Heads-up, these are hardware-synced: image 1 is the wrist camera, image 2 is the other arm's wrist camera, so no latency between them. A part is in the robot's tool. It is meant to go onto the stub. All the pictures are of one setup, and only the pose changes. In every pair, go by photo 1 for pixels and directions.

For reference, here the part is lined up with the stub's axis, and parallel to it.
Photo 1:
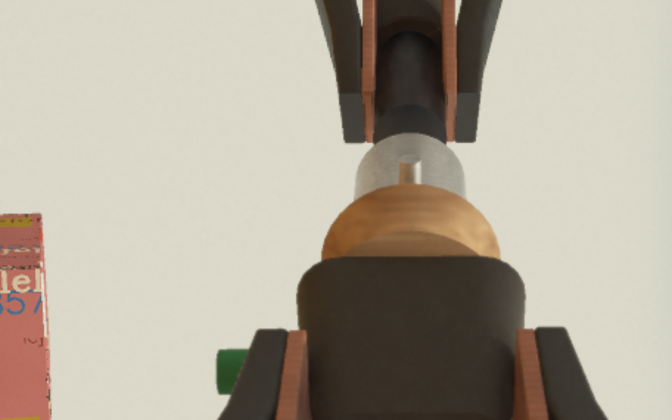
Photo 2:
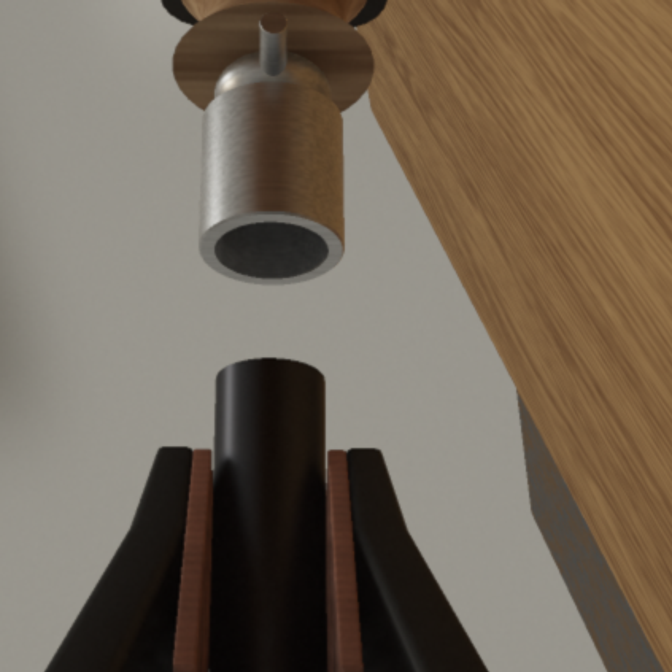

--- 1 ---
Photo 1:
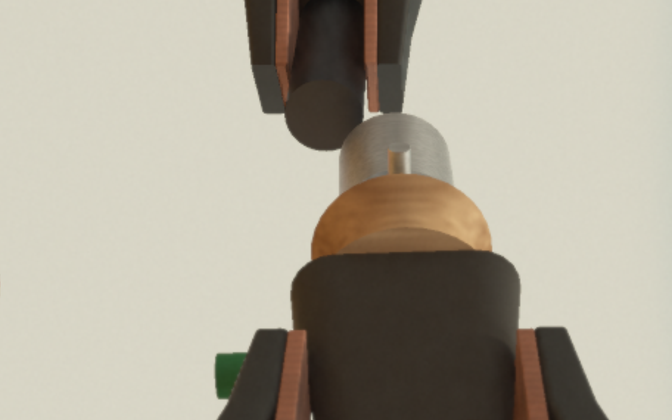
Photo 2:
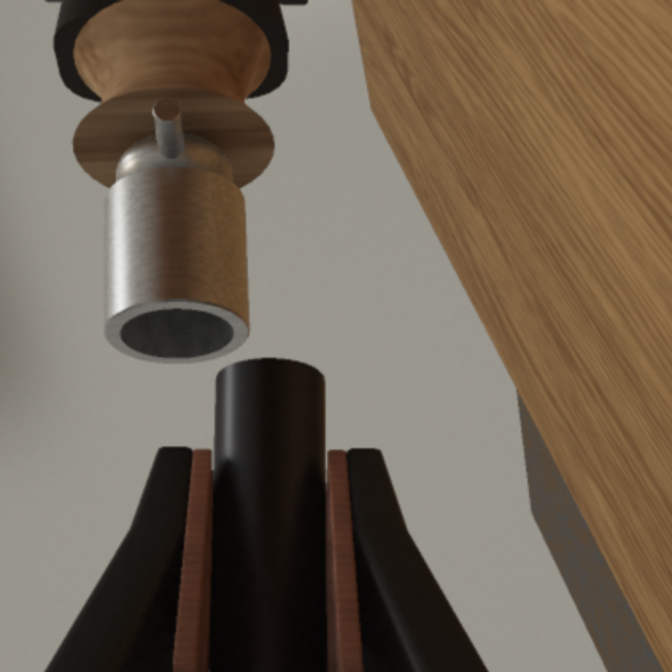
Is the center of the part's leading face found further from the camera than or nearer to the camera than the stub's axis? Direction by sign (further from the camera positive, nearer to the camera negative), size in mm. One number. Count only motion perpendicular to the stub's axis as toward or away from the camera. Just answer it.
+3.5
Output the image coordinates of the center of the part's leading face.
(394, 162)
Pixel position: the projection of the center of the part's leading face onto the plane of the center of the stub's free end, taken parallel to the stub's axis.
(394, 138)

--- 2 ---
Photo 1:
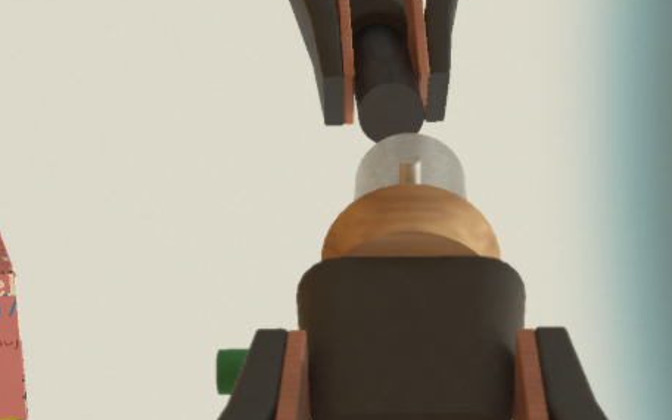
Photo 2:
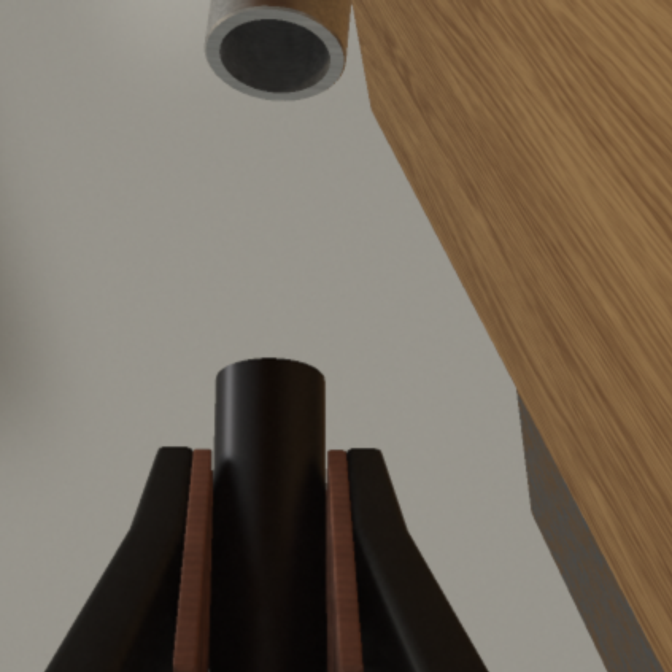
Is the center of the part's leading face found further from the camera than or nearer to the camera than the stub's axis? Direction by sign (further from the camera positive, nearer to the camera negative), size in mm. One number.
-5.2
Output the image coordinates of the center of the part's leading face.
(410, 183)
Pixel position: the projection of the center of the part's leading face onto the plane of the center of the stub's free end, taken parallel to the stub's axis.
(390, 91)
